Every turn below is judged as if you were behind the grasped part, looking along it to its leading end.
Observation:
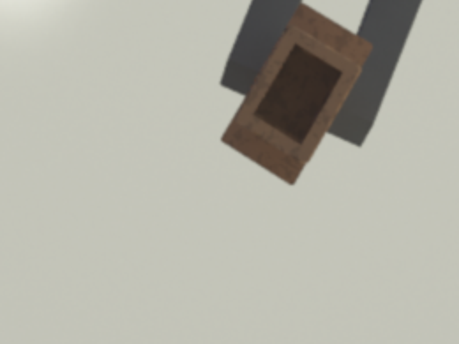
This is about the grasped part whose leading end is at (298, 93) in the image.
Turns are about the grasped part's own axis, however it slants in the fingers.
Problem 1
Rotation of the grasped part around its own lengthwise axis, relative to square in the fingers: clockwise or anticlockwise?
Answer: anticlockwise
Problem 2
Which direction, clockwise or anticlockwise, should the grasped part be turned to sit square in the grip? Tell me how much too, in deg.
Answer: 8 degrees clockwise
